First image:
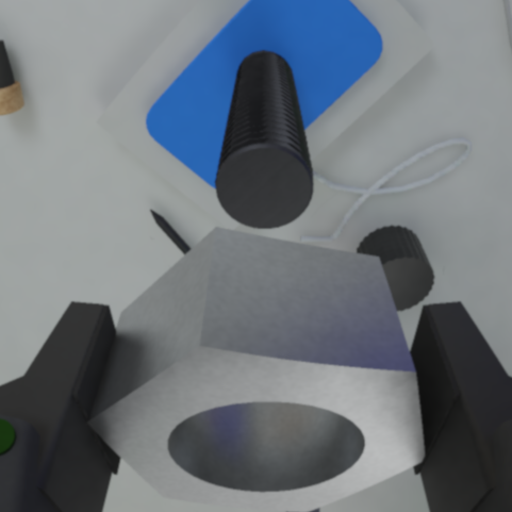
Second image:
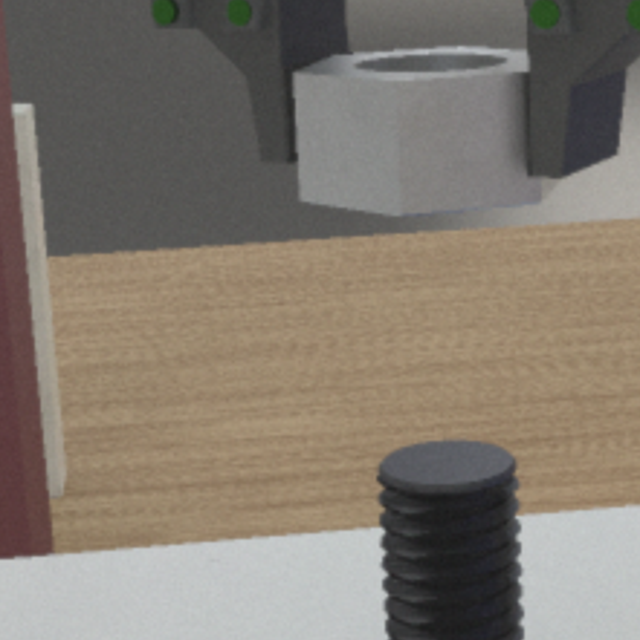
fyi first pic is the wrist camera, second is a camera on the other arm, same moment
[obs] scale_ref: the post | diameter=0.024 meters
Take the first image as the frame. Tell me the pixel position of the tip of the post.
[264, 190]
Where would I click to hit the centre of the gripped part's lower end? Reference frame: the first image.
[265, 339]
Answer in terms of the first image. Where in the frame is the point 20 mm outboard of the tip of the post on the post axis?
[264, 240]
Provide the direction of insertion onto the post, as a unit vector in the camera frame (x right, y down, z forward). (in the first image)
[0.00, -0.41, 0.91]
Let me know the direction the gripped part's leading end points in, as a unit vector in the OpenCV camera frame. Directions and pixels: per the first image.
[-0.01, -0.41, 0.91]
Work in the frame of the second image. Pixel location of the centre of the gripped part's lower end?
[435, 189]
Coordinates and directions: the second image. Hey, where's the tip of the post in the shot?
[447, 461]
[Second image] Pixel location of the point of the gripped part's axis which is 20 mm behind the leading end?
[431, 65]
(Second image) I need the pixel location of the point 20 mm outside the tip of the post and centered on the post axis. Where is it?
[442, 345]
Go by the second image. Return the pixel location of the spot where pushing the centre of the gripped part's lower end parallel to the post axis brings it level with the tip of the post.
[447, 461]
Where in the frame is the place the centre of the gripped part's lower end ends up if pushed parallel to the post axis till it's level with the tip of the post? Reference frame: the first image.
[264, 190]
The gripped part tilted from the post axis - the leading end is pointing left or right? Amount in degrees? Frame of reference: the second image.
0°
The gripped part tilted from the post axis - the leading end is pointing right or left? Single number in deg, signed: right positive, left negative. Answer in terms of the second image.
0
